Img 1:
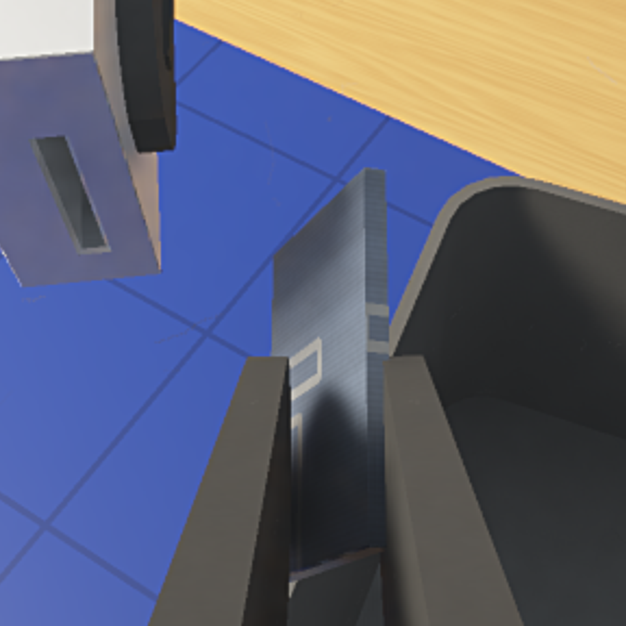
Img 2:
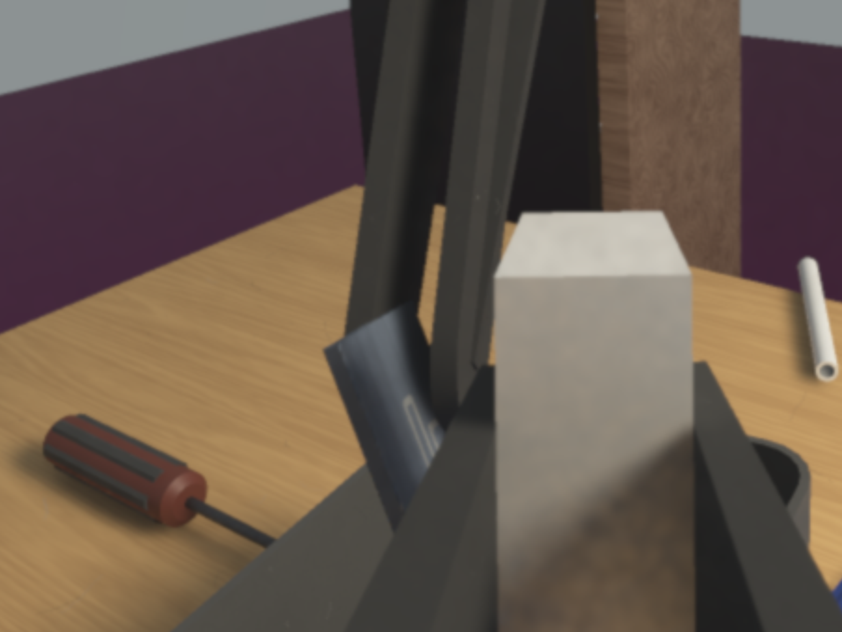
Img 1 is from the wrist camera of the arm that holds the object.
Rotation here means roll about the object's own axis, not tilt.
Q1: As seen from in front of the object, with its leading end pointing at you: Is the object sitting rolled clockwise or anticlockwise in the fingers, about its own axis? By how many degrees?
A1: 22° anticlockwise

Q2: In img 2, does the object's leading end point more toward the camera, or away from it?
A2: toward

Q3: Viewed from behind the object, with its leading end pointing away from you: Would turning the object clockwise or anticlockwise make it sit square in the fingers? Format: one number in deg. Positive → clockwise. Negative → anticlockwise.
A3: -22
